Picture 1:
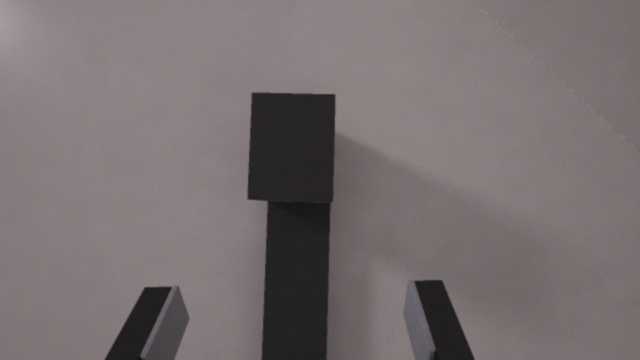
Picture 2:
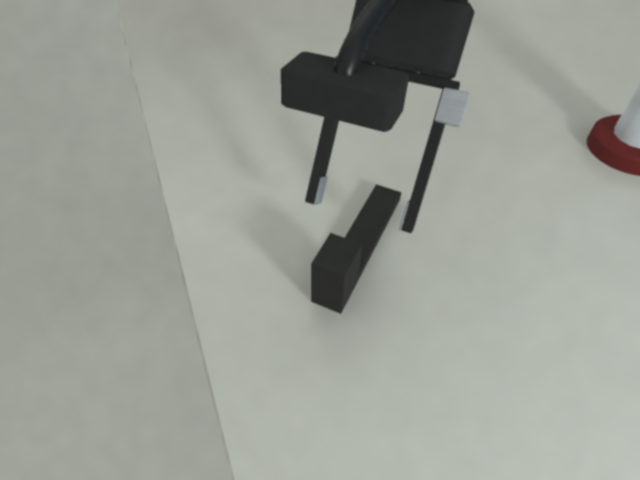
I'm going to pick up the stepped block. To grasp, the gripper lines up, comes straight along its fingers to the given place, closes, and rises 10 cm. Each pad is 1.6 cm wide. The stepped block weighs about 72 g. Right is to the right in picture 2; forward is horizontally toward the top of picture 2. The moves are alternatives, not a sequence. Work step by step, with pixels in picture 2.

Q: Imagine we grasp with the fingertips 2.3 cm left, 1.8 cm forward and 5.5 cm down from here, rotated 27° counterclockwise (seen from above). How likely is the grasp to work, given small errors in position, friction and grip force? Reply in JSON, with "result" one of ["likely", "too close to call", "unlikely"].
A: Open fingertips: [290, 245] and [365, 241]
Their height above the table: -1.0 cm
Way in: a finger hits the stepped block at [364, 209].
Answer: {"result": "unlikely"}

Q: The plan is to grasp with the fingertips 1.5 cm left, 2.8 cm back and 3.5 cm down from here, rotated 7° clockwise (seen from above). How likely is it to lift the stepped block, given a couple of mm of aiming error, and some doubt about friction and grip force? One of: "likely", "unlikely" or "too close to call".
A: Open fingertips: [302, 252] and [377, 285]
Their height above the table: 1.0 cm
Way in: clear.
The fingers overlap it by 1.3 cm from their tips.
Width at the pads: 2.7 cm
Once gripped, the pads press on it head-on.
Weight: about 72 g
Center of mass: [350, 253]
The pads can hold that.
Answer: likely
